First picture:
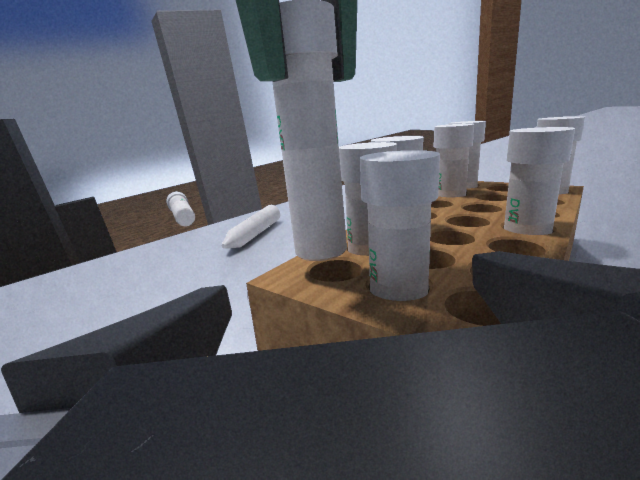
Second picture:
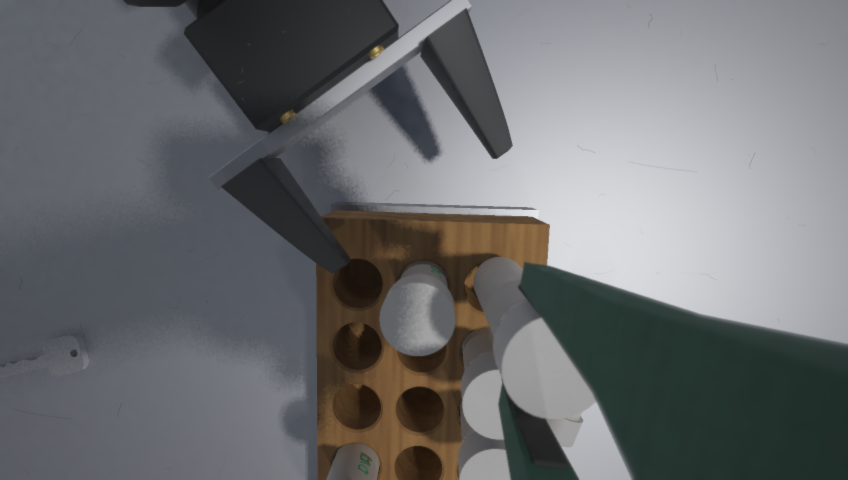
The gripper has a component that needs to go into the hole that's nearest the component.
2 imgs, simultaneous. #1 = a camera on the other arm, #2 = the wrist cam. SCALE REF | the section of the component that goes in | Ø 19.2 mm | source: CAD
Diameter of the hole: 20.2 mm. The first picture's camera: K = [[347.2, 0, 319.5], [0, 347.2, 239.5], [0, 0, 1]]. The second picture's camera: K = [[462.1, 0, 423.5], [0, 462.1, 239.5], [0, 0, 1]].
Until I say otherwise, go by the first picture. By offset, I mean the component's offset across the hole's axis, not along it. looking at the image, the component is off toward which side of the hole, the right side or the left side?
the left side
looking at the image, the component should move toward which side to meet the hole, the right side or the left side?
the right side
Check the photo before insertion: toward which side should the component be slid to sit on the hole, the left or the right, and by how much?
The right, 4.8 mm
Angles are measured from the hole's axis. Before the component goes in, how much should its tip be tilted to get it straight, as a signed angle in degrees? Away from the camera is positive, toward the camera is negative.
+2°
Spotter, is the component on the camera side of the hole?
Yes
